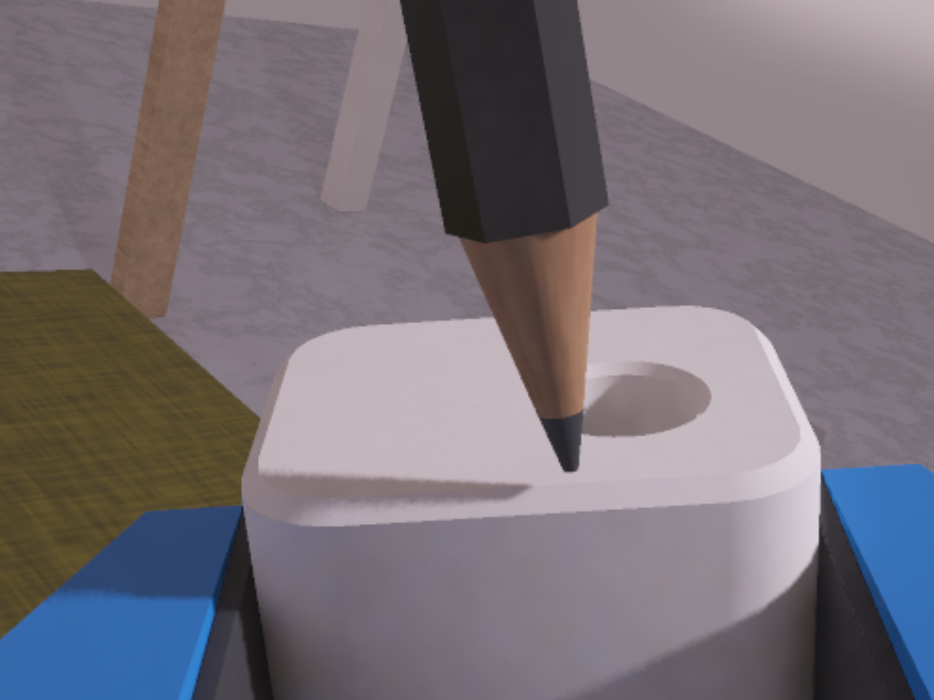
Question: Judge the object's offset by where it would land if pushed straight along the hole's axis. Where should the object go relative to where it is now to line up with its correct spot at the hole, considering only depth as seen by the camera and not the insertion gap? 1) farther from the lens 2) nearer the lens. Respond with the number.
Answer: 1

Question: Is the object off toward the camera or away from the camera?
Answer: toward the camera

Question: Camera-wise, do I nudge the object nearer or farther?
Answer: farther

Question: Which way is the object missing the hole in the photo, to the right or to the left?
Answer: It's missing it to the left.

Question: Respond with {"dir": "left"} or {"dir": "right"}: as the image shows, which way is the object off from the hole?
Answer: {"dir": "left"}

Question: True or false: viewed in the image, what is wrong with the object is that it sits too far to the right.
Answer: False

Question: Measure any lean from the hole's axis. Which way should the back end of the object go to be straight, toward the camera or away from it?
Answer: Toward the camera, by 4.9°.

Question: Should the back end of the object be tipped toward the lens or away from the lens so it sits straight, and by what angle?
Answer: Toward the lens, 4.9°

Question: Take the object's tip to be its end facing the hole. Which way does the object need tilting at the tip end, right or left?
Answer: Left

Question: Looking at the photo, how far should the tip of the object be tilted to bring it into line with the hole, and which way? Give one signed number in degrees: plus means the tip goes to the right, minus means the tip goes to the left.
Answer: -6.7°
